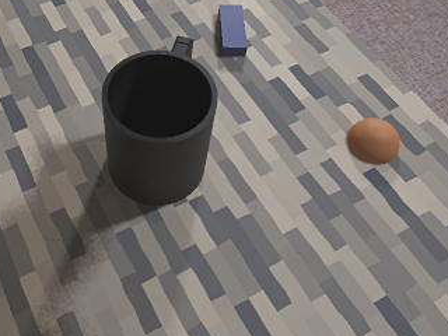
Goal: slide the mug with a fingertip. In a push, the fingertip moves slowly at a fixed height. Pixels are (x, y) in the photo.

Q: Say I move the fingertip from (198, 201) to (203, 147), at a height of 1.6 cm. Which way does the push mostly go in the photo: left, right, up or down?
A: up

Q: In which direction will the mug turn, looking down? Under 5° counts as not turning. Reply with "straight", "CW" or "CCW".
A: CCW
